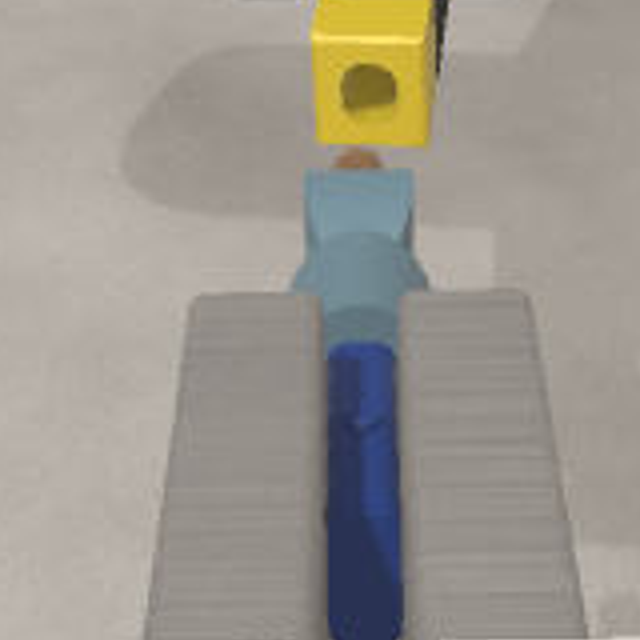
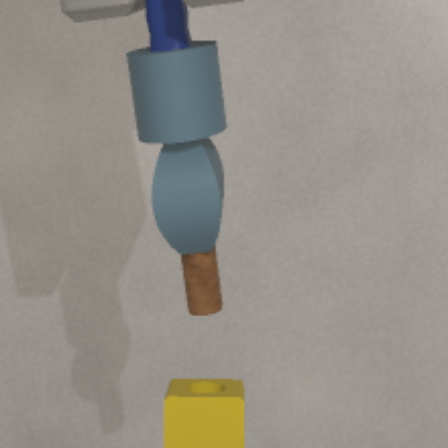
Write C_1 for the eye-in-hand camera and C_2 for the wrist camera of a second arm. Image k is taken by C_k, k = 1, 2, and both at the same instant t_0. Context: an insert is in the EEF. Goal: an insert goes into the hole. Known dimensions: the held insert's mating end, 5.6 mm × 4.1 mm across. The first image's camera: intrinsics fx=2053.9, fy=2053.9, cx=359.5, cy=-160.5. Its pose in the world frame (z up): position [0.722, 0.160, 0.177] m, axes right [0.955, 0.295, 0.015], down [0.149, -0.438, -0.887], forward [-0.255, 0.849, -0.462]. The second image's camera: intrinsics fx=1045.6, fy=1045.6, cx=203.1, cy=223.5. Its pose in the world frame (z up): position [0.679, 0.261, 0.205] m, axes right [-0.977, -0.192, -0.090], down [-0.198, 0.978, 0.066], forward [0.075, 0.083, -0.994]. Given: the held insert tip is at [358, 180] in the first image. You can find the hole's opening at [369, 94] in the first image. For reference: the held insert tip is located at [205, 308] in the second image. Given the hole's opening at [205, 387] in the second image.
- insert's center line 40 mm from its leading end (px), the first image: [363, 495]
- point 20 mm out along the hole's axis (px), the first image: [339, 254]
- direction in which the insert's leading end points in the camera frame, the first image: [-0.01, -0.30, 0.96]
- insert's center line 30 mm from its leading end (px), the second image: [172, 56]
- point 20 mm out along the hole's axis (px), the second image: [206, 219]
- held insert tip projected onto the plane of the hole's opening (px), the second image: [205, 384]
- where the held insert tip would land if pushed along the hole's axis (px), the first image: [371, 110]

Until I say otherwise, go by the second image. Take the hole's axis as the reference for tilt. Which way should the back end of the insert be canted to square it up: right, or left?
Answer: It should be canted right.

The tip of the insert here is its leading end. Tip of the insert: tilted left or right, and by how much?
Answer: Right by 8°

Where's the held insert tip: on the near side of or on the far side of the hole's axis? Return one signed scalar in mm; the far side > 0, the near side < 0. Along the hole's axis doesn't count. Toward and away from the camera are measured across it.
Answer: 1.5

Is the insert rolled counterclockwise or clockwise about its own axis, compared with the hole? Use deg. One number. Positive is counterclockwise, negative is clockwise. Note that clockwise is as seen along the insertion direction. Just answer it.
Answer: -1

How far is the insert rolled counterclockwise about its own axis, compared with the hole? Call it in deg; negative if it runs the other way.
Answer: -1

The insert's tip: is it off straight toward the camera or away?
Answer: Away, by 10°.

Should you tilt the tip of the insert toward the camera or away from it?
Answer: toward
